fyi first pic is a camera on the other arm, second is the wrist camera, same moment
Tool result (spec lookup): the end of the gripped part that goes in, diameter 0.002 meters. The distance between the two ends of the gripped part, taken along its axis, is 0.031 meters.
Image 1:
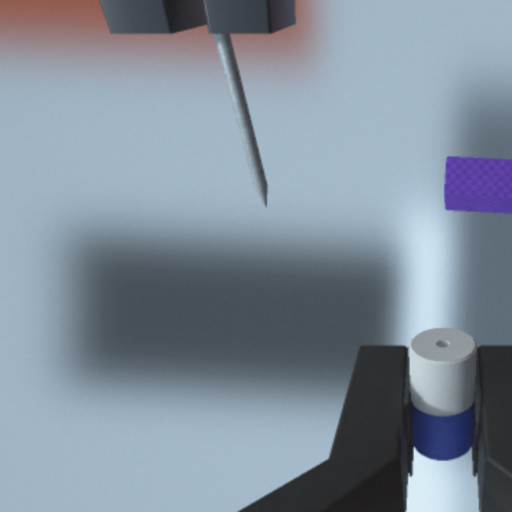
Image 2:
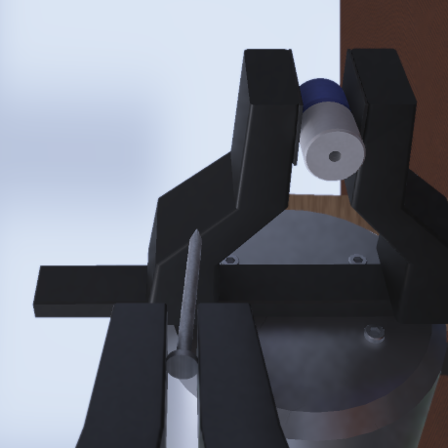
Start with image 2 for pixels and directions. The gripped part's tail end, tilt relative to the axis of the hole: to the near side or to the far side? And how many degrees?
near side, 1°

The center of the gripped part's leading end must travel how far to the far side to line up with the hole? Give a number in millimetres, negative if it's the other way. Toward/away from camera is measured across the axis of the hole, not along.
5.8

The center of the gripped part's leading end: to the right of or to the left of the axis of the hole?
left

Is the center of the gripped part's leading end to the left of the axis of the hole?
yes

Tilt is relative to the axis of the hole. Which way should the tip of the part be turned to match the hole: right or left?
Left

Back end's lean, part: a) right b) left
b
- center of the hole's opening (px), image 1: (442, 343)
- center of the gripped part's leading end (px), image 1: (265, 206)
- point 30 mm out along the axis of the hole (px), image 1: (443, 169)
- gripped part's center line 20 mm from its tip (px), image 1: (228, 59)
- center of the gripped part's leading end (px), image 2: (197, 229)
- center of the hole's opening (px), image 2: (335, 156)
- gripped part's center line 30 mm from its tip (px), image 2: (182, 363)
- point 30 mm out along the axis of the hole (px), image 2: (365, 254)
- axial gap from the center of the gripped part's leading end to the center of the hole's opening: 24.2 mm
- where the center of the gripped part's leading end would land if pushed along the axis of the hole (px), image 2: (195, 154)
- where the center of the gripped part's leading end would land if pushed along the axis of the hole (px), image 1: (289, 341)
